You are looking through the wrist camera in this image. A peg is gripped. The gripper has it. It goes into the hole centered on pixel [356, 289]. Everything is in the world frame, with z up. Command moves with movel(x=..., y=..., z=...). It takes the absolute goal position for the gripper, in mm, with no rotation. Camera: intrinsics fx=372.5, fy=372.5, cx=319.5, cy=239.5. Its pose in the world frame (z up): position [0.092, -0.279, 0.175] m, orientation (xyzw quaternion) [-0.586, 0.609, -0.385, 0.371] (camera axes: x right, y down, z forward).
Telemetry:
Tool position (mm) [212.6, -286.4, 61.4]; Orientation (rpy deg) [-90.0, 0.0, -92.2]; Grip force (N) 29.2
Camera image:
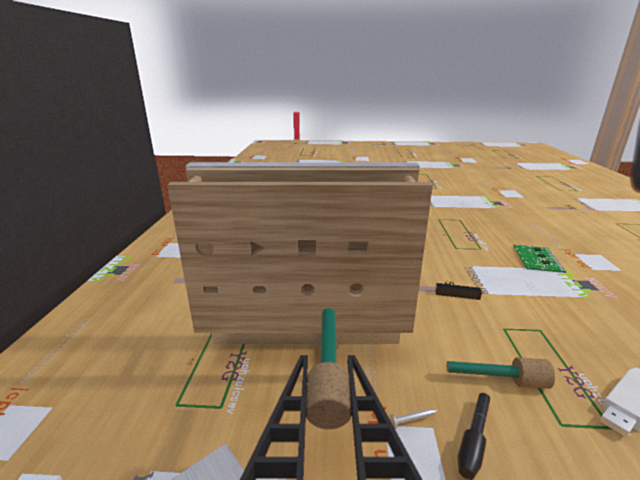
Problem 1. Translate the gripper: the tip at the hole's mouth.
movel(x=229.9, y=-302.3, z=63.8)
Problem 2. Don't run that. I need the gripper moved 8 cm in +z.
movel(x=212.6, y=-286.4, z=141.4)
